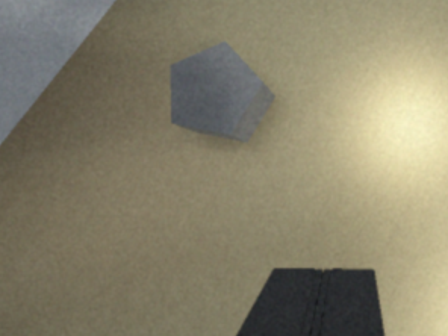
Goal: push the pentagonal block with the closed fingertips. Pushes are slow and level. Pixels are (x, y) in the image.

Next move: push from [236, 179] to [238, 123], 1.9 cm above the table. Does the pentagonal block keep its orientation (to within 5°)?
No
